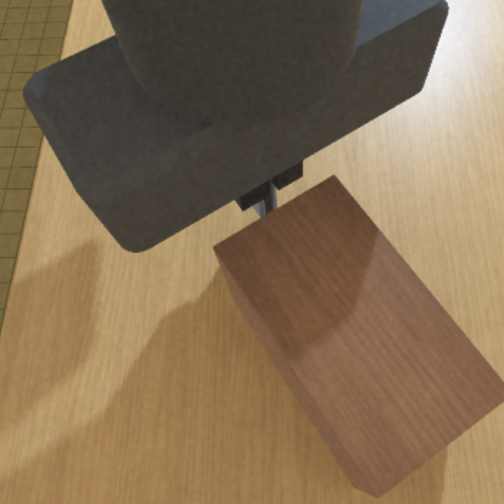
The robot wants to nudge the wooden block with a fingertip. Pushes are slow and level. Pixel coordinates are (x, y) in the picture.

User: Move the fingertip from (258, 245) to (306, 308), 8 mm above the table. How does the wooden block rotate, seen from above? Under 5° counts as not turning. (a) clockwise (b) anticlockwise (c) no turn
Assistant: c
